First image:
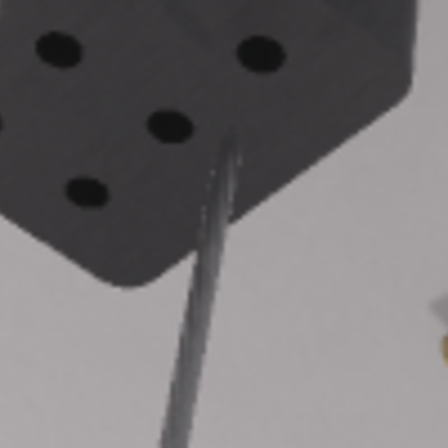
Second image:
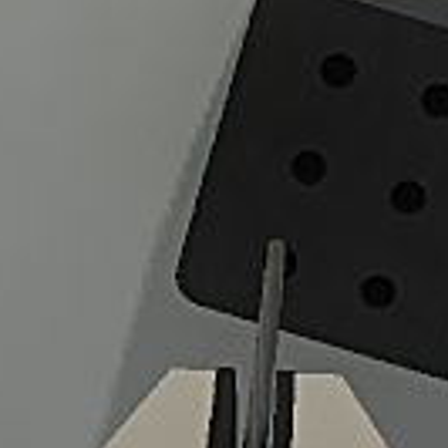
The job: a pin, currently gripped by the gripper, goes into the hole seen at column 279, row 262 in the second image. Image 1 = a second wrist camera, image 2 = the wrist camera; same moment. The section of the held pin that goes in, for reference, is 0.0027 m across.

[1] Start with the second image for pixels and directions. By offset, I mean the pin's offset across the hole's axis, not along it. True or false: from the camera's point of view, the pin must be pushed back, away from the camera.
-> True

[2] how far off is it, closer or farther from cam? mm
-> closer, 5.9 mm
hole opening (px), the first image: [260, 54]
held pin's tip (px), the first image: [232, 126]
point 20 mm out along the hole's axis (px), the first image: [238, 185]
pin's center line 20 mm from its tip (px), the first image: [207, 264]
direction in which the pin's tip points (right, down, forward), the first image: [0.18, -0.63, 0.75]
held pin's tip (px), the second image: [277, 239]
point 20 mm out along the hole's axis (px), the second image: [274, 313]
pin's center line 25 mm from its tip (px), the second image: [270, 303]
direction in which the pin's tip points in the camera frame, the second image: [0.08, -0.13, 0.99]
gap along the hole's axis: 6.0 mm
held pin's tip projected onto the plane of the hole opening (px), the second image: [279, 225]
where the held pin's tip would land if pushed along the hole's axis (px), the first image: [239, 89]
